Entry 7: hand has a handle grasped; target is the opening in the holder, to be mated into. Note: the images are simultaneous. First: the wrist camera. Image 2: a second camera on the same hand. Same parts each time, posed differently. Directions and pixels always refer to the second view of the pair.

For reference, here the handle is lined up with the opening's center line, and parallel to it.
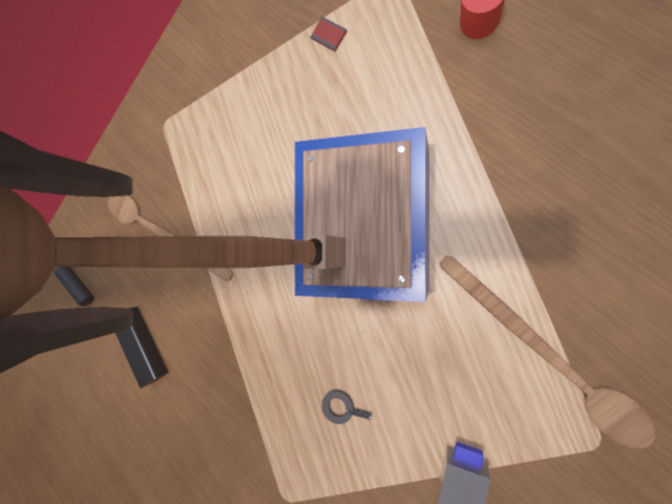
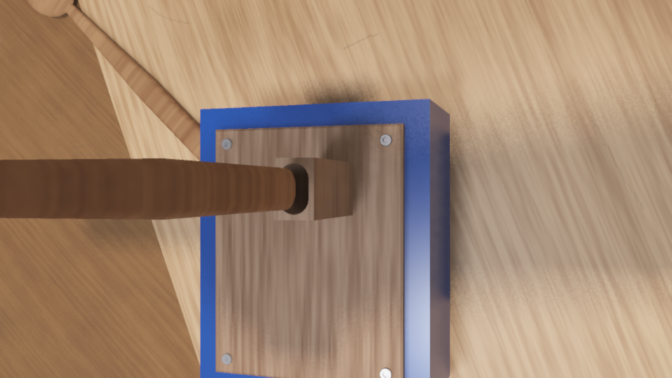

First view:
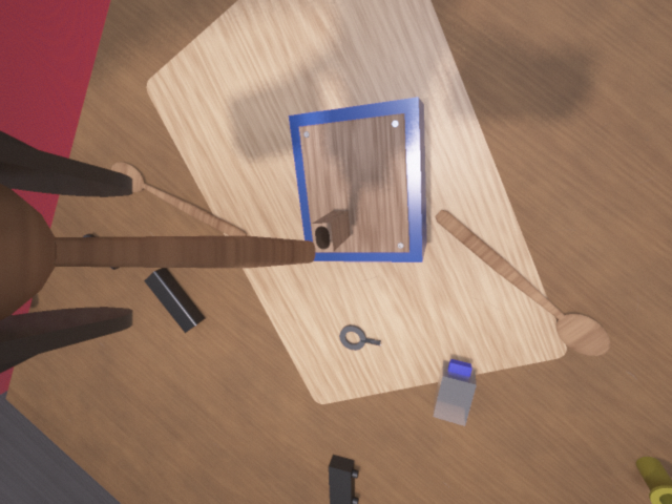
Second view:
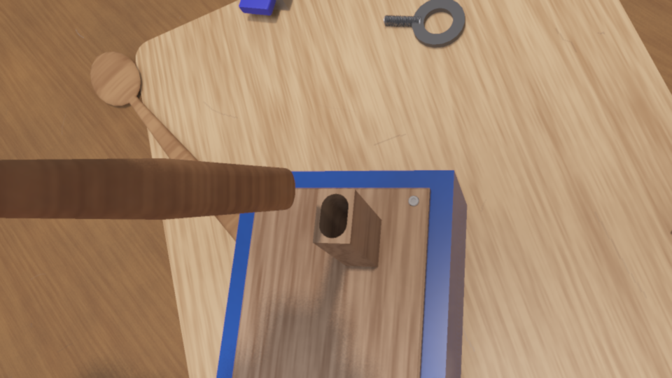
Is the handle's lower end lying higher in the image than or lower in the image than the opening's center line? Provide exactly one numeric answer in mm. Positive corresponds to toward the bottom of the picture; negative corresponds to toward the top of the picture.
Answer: 0
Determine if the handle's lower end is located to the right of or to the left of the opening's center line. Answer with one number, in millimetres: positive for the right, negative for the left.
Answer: -4
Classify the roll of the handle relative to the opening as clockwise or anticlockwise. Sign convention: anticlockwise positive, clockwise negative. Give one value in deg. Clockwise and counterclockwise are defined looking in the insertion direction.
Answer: 0
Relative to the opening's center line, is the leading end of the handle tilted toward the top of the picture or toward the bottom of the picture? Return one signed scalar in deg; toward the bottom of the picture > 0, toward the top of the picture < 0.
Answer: -18
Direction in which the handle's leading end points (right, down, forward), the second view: [0.31, 0.00, 0.95]

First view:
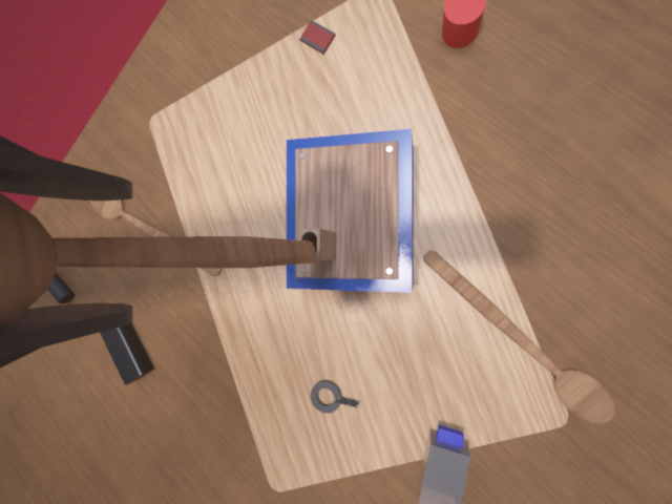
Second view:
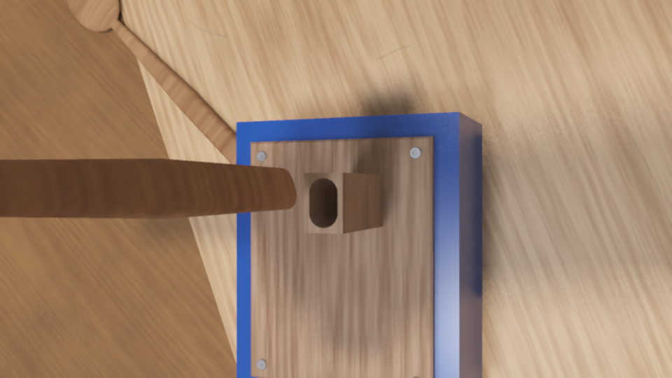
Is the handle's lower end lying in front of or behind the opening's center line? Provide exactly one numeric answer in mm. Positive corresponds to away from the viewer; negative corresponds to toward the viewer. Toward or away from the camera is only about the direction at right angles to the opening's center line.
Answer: 5
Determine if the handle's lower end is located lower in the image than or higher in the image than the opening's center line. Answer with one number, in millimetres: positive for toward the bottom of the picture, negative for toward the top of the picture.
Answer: -4
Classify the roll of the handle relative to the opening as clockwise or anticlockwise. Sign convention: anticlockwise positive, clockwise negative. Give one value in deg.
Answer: 16
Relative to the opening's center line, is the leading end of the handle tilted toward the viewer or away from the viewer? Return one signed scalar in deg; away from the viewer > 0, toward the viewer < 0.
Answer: 4
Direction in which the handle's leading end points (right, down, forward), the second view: [0.31, 0.00, 0.95]
